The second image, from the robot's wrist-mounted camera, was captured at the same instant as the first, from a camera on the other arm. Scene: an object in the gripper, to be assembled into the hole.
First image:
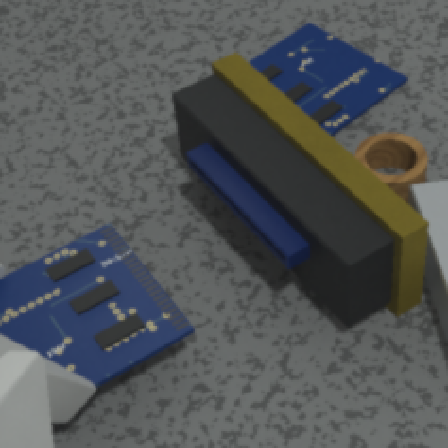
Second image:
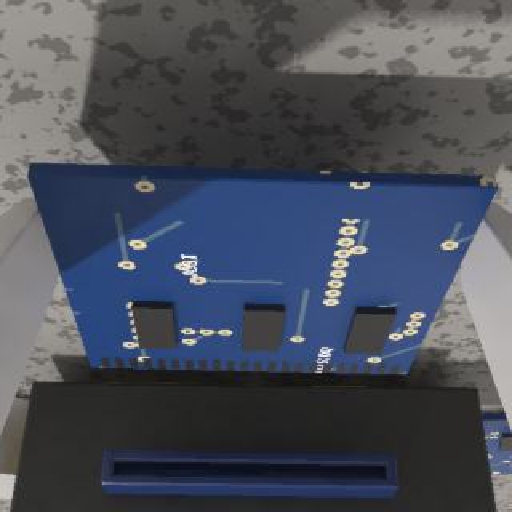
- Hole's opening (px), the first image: (235, 209)
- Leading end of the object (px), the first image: (150, 274)
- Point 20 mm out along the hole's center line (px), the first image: (173, 241)
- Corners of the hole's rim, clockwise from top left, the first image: (189, 160), (283, 256), (284, 261), (190, 165)
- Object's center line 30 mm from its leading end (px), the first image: (51, 328)
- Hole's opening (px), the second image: (250, 468)
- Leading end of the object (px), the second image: (249, 366)
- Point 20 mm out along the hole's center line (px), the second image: (250, 435)
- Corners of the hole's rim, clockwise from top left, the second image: (114, 460), (385, 464), (386, 476), (113, 472)
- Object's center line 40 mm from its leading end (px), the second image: (260, 225)
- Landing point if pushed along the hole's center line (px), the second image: (248, 423)
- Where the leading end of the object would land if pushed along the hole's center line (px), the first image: (237, 228)

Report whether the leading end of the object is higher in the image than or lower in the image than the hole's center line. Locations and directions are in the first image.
Lower

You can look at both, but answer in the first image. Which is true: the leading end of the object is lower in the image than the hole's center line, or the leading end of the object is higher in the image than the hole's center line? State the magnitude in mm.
Lower, 5 mm

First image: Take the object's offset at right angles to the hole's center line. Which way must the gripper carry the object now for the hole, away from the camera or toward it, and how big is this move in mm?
Toward the camera, 6 mm.

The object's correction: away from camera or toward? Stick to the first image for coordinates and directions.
Toward the camera.

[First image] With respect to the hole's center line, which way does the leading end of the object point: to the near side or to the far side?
Near side
